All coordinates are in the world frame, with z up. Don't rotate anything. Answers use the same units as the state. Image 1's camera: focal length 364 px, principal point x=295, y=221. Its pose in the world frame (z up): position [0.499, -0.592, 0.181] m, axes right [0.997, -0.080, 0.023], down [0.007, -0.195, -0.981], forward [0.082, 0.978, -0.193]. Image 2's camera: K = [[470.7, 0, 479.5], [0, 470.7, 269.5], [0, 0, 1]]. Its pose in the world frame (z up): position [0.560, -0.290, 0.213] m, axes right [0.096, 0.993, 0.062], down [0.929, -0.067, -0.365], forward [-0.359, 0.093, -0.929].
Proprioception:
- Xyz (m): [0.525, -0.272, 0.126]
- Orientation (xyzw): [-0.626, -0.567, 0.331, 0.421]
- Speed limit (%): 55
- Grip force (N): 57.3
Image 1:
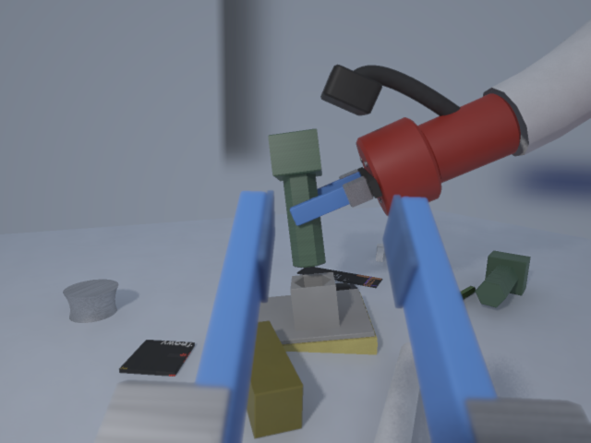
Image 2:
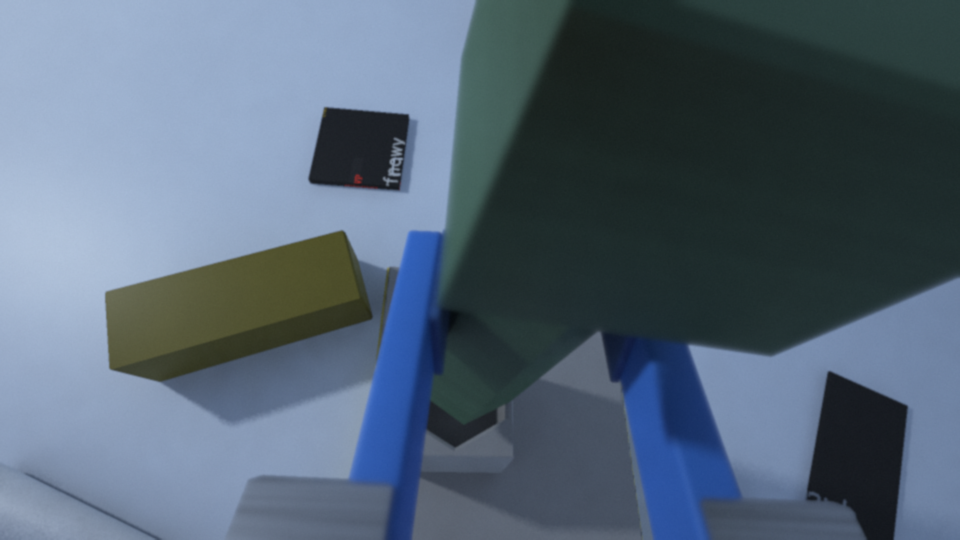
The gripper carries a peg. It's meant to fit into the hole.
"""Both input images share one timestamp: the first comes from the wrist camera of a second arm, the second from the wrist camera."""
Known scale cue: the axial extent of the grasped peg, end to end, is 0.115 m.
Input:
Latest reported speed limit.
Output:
55%

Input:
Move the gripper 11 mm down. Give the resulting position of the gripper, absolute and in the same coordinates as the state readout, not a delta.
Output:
[0.525, -0.272, 0.115]
